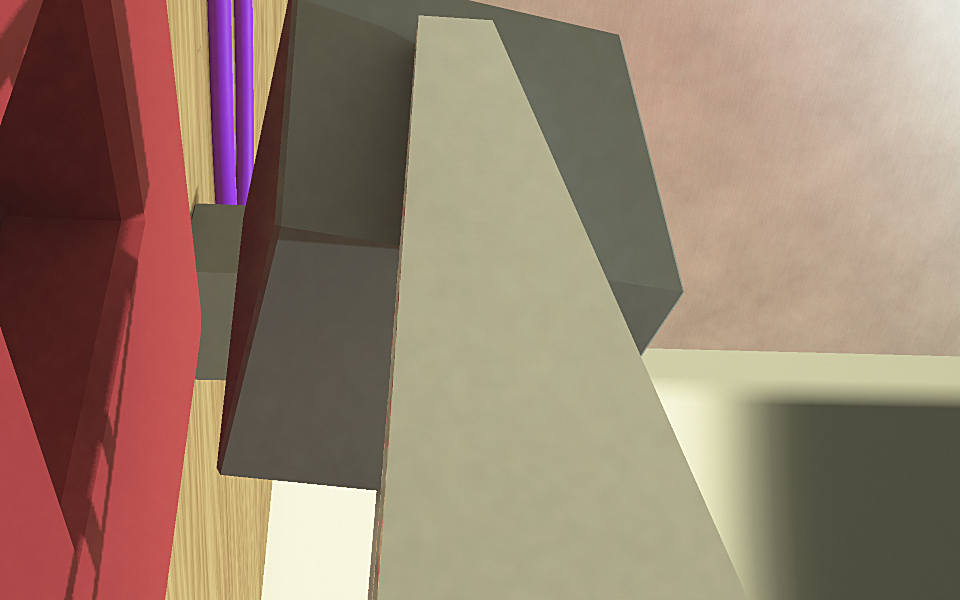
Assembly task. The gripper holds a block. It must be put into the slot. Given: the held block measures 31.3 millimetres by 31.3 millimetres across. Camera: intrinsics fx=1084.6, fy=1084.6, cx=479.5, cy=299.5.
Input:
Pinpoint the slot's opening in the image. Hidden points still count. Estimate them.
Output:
(84, 222)

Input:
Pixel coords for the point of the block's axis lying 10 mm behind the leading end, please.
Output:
(370, 239)

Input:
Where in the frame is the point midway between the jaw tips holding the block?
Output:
(434, 193)

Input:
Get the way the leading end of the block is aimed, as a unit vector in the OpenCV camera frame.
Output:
[-0.95, -0.15, -0.27]

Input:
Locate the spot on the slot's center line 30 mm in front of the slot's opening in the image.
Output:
(445, 236)

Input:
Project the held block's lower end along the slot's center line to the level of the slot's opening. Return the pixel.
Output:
(86, 213)

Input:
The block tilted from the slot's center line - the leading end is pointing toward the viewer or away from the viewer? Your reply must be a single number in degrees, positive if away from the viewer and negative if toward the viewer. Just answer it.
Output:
-8

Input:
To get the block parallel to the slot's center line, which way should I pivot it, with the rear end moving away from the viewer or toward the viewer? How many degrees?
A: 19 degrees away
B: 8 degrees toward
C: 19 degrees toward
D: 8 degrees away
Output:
B

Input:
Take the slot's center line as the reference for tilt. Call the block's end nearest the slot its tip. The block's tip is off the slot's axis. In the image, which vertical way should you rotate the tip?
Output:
Down

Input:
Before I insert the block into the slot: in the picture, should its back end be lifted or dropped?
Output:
Lifted
